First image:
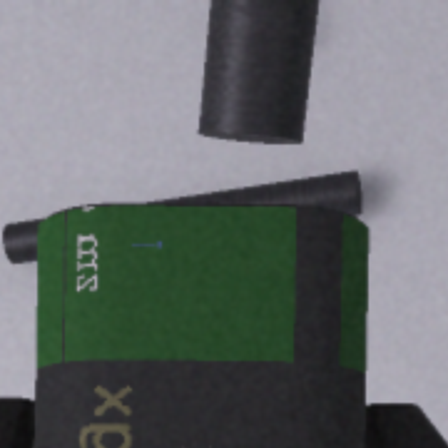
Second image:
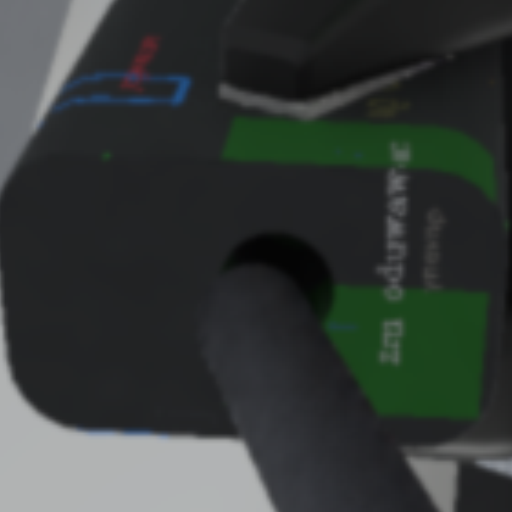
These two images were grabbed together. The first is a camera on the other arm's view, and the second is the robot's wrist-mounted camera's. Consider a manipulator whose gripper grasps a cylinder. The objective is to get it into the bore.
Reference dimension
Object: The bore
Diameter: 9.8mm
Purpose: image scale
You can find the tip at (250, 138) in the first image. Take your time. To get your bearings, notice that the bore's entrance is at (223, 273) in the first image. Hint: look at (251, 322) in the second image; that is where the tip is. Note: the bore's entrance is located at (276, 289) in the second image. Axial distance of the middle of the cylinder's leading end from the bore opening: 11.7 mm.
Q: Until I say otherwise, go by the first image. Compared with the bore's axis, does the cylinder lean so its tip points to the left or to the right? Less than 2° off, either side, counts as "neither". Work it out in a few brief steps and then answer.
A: Tip at (250, 138)
10 mm back along its center line: (263, 9)
If it were straight, that would be at (252, 20)
The difference has a component of 10.5 px to the right
At about 11.96 px/mm, that's 10.5 / 11.96 = 0.9 mm
Its tail end leans asin(0.9 / 10) = 5° that way, so its tip points to the left
=> Left

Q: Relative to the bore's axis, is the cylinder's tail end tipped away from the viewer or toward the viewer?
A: Toward

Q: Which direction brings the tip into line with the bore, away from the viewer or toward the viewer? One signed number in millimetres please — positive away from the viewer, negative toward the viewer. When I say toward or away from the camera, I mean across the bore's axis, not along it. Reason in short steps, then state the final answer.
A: The first image: tip at (250, 138), bore at (223, 273)
The second image: tip at (251, 322), bore at (276, 289)
Let g be the gap along the axis, d the offset away from the first image's camera, and s the offset to the right in the first image
s ≈ 2.0 mm
In the first image it looks 11.1 mm out along the axis: 0.97 g - 0.25 d = 11.1
In the second image it looks -1.3 mm across the axis (right is positive): -0.98 d - 0.18 s = -1.3
Solving: g = 11.7 mm, d = 1.0 mm
=> -1.0
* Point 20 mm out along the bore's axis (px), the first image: (228, 34)
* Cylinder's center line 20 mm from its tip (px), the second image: (303, 417)
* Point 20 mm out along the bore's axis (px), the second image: (253, 394)
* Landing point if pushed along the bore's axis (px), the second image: (265, 265)
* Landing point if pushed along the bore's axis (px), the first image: (247, 276)

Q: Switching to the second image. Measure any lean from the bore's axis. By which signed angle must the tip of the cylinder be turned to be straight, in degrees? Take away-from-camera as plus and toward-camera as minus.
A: -8°

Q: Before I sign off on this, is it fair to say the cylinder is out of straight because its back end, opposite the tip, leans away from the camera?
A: No
